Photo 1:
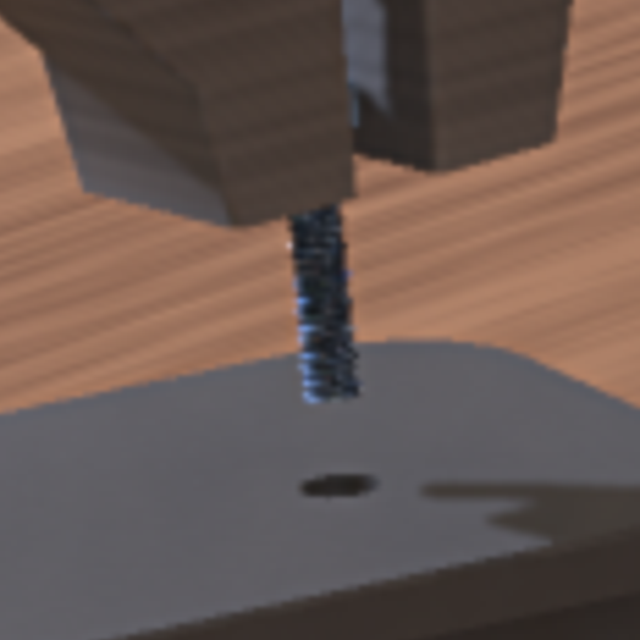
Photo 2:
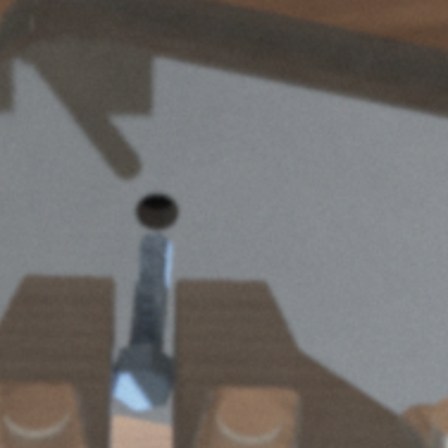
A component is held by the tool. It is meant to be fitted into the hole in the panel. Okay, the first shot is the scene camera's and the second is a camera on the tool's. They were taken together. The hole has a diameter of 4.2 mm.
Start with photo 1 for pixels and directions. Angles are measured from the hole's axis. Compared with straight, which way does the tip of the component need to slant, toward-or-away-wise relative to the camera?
Away from the camera
